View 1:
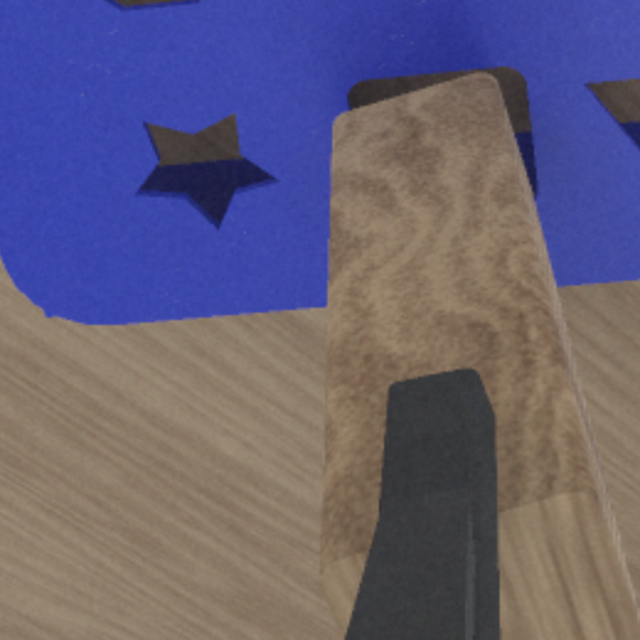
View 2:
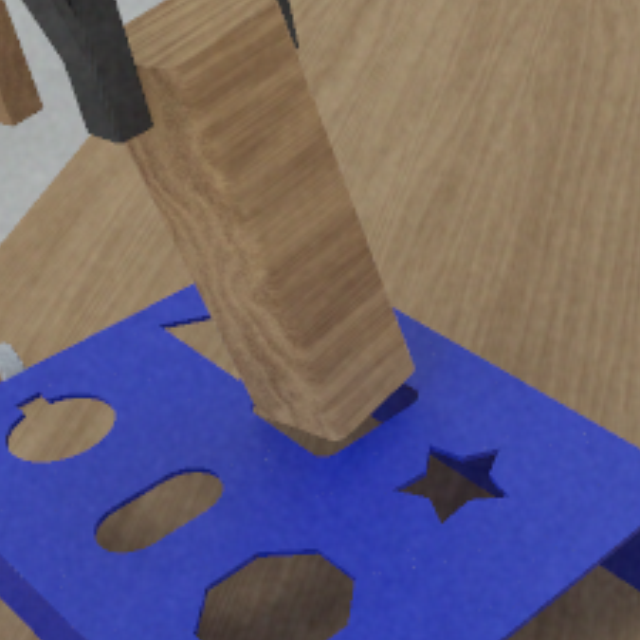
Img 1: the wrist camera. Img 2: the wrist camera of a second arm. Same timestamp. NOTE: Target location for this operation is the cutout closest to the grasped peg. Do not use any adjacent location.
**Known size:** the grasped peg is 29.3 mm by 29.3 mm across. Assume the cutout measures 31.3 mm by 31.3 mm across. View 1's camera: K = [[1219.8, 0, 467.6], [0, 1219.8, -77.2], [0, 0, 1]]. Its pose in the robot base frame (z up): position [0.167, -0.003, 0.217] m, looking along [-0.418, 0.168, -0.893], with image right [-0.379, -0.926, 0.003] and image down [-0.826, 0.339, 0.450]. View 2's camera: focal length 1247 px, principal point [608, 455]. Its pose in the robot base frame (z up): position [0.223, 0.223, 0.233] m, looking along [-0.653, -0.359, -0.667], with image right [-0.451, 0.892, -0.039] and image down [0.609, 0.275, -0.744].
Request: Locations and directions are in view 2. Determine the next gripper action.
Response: Swing the grasped peg's tail end 8° right, pivoting on its tip. Turn it 9° clockwise, as seen from its tail end. Move the grasped peg 1.0 mm left and 1.4 mm away from the camera. Then push it straight in.
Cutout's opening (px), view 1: [444, 146]
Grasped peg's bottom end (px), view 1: [434, 164]
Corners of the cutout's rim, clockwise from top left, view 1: [343, 81], [524, 64], [540, 207], [370, 223]
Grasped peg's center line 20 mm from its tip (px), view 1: [443, 230]
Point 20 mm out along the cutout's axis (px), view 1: [442, 222]
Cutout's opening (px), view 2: [335, 401]
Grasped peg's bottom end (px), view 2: [336, 389]
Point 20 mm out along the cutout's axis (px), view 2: [319, 334]
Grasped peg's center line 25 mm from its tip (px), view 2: [300, 305]
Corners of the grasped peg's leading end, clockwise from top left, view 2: [252, 412], [333, 340], [419, 366], [339, 443]
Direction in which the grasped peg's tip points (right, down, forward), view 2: [0.19, 0.72, 0.66]
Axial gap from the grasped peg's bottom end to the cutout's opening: 4.4 mm
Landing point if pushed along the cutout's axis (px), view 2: [339, 403]
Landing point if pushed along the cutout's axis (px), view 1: [435, 148]
